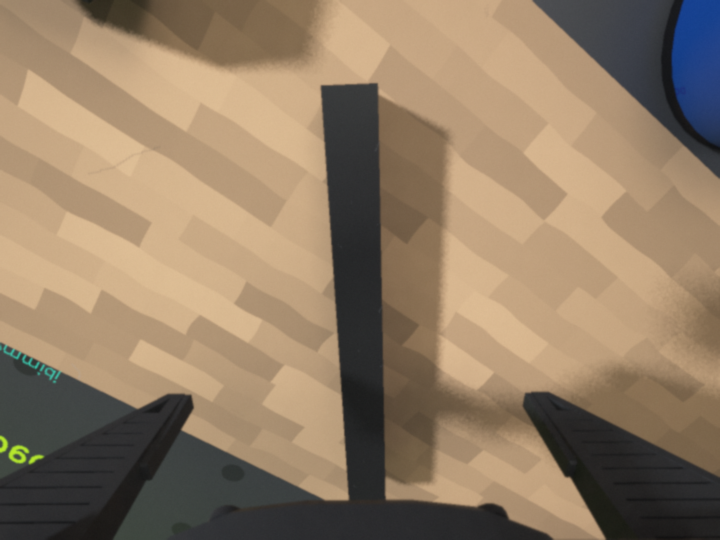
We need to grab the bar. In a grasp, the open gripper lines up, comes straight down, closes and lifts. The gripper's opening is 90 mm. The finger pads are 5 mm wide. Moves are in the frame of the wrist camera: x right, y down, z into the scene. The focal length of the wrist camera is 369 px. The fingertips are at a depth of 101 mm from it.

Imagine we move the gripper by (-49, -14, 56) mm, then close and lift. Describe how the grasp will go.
A finger hits the bar on the way in.

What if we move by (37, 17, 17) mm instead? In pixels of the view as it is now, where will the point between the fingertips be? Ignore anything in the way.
(475, 433)

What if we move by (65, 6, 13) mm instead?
(568, 403)

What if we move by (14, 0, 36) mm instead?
(396, 365)

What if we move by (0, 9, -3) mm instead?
(358, 436)

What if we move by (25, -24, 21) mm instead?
(433, 305)

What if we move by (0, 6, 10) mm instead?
(358, 405)

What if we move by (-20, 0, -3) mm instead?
(281, 403)

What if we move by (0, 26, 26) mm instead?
(358, 449)
